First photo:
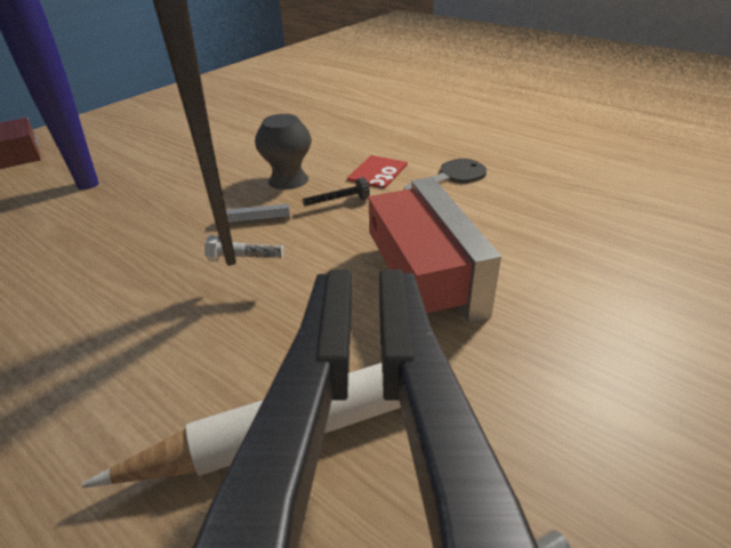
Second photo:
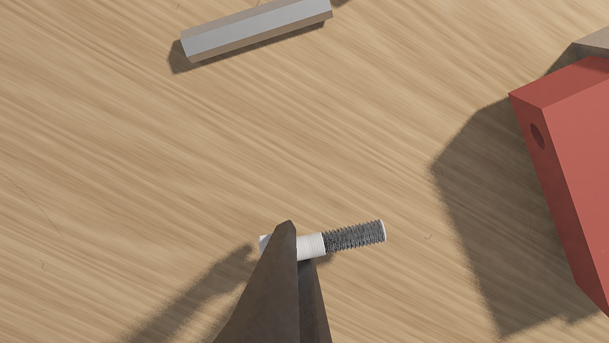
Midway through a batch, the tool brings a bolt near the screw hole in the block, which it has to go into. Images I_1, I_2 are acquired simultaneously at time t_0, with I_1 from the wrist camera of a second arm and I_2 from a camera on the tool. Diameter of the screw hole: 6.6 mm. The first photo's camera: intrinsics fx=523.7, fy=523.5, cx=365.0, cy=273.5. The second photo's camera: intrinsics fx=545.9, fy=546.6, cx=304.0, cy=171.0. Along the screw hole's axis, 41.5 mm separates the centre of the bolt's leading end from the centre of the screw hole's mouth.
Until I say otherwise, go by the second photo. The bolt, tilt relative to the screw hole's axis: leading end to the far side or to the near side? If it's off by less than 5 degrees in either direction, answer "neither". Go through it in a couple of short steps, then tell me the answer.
If it were straight, the bolt would be seen about 92° from end-on
It's seen about 79° from end-on
Its tail end leans 92 - 79 = 13° to the near side, so its leading end points to the far side
Answer: far side

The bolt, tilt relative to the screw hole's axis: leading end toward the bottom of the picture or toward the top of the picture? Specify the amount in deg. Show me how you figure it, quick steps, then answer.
Leading end at (383, 230)
20 mm back along its center line: (303, 247)
If it were straight, that would be at (309, 262)
The difference has a component of 15.8 px toward the top of the picture
At about 4.1 px/mm, that's 15.8 / 4.1 = 3.9 mm
Its tail end leans asin(3.9 / 20) = 11° that way, so its leading end points toward the bottom of the picture
Answer: down, 11 degrees

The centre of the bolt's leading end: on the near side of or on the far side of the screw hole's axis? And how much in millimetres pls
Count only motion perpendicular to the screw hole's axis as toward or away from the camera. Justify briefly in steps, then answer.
The second photo: leading end at (383, 230), screw hole at (537, 136)
The first photo: leading end at (282, 252), screw hole at (374, 223)
Let g be the gap along the axis, d the offset away from the second photo's camera, and s the offset downward in the second photo
s ≈ 5.7 mm
In the second photo it looks 40.9 mm out along the axis: 0.96 g + 0.27 d - 0.01 s = 40.9
In the first photo it looks 4.6 mm across the axis (down is positive): 0.99 d + 0.16 s = 4.6
Solving: g = 41.6 mm, d = 3.7 mm
Answer: far side, 3.7 mm

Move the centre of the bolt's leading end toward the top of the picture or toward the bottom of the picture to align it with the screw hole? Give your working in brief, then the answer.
Leading end at (383, 230), screw hole at (537, 136)
Gap along the axis ≈ 41.5 mm
Pushed straight in, it lands at (544, 160)
Its miss has a component of 24.6 px toward the bottom of the picture
Scale that way ≈ 4.32 px/mm
Offset = 24.6 / 4.32 = 5.7 mm
Answer: up
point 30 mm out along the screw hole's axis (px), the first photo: (306, 236)
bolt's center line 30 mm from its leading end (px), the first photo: (208, 248)
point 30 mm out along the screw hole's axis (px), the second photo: (417, 189)
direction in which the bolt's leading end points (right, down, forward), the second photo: [0.98, -0.20, 0.07]
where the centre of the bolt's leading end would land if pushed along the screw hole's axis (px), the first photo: (379, 233)
